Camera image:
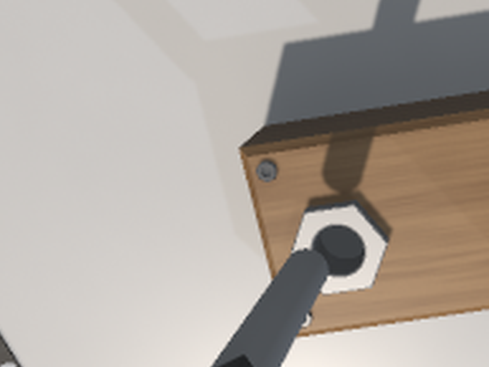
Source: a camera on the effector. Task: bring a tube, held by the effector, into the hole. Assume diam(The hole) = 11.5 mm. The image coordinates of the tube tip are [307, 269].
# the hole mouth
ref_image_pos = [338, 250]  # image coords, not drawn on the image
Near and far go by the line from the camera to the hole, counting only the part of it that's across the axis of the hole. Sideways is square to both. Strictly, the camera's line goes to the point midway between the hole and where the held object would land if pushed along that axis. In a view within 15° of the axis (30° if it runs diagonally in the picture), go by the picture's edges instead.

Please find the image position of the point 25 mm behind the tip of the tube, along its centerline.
[284, 306]
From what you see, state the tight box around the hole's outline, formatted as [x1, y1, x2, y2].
[312, 225, 364, 275]
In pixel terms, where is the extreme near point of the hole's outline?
[348, 228]
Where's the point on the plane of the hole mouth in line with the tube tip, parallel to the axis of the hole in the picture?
[319, 244]
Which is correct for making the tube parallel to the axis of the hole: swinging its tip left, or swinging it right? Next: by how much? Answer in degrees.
1.5° left
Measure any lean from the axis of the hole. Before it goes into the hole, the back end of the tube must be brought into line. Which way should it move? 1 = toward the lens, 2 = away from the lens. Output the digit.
2
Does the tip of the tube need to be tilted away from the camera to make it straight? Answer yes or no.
no
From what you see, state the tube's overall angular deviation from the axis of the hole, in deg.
2.3
